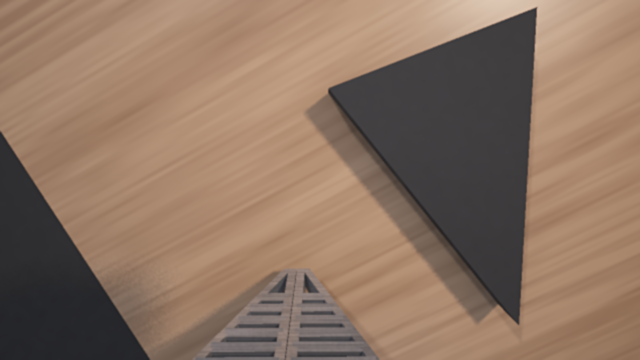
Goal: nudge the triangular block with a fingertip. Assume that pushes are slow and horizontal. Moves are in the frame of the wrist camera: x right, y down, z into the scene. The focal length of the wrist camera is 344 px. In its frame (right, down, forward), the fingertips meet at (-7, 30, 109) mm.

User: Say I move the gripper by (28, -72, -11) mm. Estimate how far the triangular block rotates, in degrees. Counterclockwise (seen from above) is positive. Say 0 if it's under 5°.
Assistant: -37
